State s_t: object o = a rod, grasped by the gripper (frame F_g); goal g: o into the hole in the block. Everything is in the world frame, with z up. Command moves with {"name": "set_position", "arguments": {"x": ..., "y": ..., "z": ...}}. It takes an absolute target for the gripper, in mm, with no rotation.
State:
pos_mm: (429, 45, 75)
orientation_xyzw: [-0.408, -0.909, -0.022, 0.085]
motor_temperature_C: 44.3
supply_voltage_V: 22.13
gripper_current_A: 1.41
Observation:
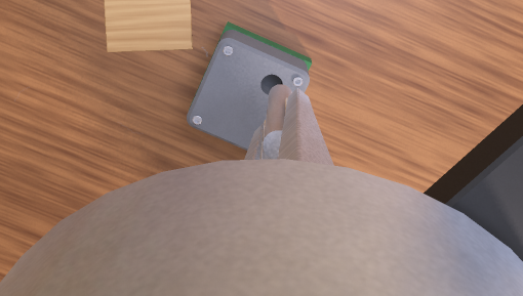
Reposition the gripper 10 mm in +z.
{"name": "set_position", "arguments": {"x": 429, "y": 45, "z": 85}}
